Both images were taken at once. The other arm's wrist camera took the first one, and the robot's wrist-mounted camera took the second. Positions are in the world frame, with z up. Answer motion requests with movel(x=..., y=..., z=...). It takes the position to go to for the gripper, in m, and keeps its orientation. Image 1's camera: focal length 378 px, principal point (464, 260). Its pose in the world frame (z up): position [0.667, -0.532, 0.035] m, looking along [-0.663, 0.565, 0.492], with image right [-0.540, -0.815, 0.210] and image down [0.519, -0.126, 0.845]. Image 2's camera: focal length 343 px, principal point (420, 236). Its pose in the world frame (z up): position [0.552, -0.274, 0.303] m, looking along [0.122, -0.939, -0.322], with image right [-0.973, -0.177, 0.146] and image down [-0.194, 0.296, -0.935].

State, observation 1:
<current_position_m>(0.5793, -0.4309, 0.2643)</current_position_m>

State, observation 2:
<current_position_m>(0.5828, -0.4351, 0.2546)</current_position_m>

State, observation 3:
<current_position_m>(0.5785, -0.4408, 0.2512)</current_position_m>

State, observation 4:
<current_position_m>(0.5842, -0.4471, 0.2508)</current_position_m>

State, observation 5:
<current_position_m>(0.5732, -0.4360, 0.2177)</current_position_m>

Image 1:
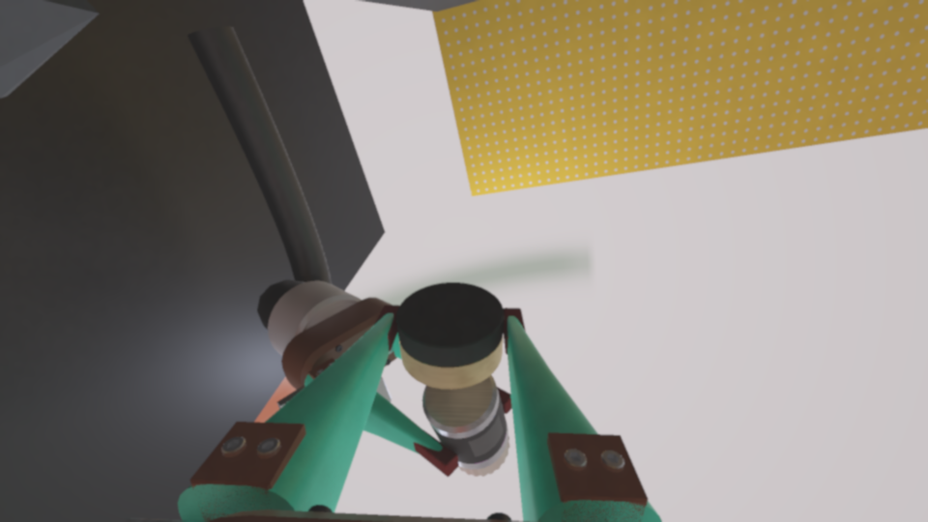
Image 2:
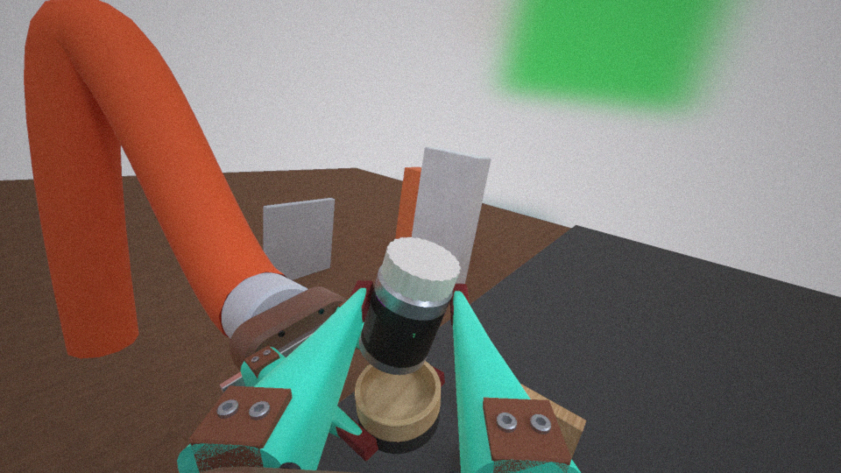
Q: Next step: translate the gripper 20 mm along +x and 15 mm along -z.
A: movel(x=0.5932, y=-0.4360, z=0.2027)
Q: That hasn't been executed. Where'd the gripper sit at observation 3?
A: (0.5785, -0.4408, 0.2512)
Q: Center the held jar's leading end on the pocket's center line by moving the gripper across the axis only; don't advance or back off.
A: movel(x=0.5692, y=-0.4302, z=0.2173)
